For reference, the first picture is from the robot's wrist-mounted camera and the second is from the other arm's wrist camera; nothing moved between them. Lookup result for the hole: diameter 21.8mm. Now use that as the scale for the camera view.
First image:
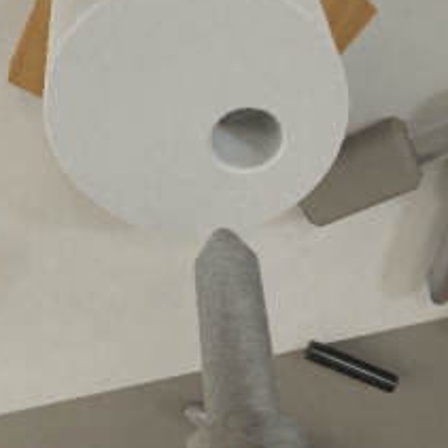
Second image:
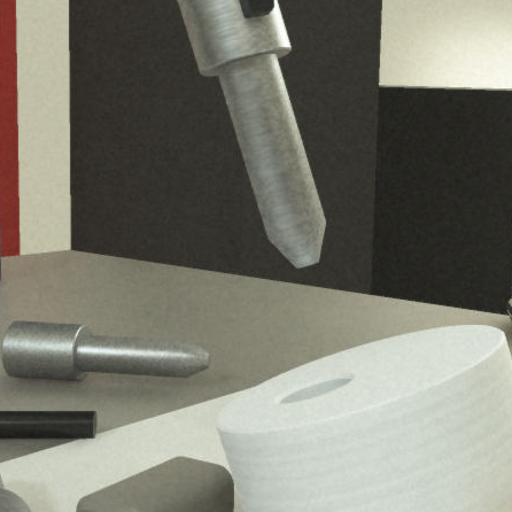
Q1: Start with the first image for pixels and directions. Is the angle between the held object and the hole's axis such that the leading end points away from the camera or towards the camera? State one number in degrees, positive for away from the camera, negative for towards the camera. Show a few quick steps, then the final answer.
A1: Leading end at [223, 236]
50 mm back along its center line: [242, 398]
If it were straight, that would be at [244, 396]
The difference has a component of 1.7 px away from the camera
At about 1.99 px/mm, that's 1.7 / 1.99 = 0.9 mm
Its tail end leans asin(0.9 / 50) = 1° that way, so its leading end points towards the camera
=> -1
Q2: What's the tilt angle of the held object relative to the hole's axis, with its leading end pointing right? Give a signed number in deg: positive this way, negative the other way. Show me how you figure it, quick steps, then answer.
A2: Leading end at [223, 236]
50 mm back along its center line: [242, 398]
If it were straight, that would be at [244, 396]
The difference has a component of 2.9 px left
At about 4.32 px/mm, that's 2.9 / 4.32 = 0.7 mm
Its tail end leans asin(0.7 / 50) = 1° that way, so its leading end points right
=> +1
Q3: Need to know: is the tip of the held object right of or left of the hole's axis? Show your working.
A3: Leading end at [223, 236], hole at [247, 142]
Gap along the axis ≈ 33.8 mm
Pushed straight in, it lands at [212, 154]
Its miss has a component of 36.8 px left
Scale that way ≈ 3.31 px/mm
Offset = 36.8 / 3.31 = 11.1 mm
=> Left
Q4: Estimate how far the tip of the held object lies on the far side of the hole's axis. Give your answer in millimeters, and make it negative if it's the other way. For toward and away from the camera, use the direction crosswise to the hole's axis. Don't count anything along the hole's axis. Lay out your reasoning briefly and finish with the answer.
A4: The first image: leading end at [223, 236], hole at [247, 142]
The second image: leading end at [307, 265], hole at [314, 387]
Let g be the gap along the axis, d the offset away from the first image's camera, and s the offset to the right in the first image
s ≈ -11.1 mm
In the first image it looks 22.7 mm out along the axis: 0.63 g + 0.78 d + 0.04 s = 22.7
In the second image it looks 34.6 mm out along the axis: 0.98 g + 0.18 d - 0.1 s = 34.6
Solving: g = 33.7 mm, d = 2.4 mm
=> +2.4
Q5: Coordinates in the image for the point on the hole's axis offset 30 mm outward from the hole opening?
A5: [260, 214]
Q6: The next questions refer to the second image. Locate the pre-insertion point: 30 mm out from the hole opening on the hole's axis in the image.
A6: [283, 288]
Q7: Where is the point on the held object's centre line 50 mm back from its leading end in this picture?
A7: [257, 97]
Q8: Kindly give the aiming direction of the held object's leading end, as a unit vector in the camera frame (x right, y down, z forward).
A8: [0.28, 0.95, 0.11]
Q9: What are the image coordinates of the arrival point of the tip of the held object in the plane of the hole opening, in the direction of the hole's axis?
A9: [341, 374]
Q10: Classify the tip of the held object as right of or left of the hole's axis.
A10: Right
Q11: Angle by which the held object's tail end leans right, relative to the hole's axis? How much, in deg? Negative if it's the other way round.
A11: 0
